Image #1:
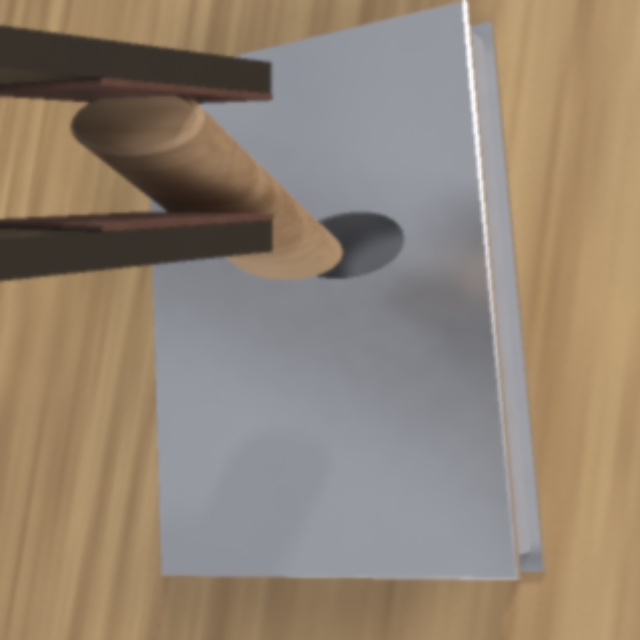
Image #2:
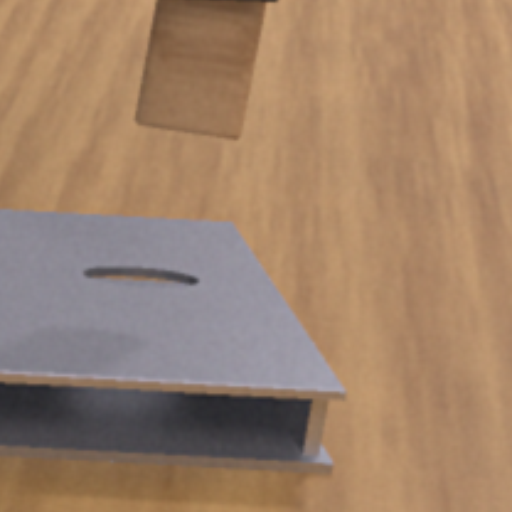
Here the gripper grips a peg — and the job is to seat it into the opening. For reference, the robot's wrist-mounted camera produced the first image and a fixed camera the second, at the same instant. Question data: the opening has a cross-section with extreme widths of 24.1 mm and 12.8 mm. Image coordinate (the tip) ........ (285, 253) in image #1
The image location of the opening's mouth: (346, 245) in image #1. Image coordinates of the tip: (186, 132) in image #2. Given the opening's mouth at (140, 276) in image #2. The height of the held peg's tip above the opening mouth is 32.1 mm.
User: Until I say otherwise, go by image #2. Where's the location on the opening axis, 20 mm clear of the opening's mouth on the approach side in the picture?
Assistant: (154, 182)

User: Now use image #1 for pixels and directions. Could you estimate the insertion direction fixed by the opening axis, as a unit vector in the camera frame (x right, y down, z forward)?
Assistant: [0.52, 0.16, 0.84]

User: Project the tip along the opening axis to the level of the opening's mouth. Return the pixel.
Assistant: (366, 274)

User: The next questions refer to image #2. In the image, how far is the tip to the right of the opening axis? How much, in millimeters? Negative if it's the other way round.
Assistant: 5.0

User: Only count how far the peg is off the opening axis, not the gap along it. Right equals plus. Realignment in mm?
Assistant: -5.0 mm

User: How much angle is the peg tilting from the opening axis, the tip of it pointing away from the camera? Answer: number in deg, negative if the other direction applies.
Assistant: -13

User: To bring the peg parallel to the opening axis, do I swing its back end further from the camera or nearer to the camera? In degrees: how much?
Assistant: Nearer, 13°

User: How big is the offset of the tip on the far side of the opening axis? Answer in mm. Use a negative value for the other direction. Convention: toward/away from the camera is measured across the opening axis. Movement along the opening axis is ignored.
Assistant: -5.2

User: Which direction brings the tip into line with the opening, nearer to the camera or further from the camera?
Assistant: Further

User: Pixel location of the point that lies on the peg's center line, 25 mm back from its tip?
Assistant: (210, 4)

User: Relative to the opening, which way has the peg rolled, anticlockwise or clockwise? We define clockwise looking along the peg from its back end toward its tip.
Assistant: Clockwise

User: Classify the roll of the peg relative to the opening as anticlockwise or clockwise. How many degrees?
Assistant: Clockwise, 9°

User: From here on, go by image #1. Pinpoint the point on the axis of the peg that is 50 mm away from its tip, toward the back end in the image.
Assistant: (136, 122)

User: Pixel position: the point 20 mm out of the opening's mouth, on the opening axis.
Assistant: (297, 230)

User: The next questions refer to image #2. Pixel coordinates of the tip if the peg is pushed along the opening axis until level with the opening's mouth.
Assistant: (164, 287)

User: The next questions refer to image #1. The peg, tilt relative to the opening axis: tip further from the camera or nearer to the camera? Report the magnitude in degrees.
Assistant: 0°
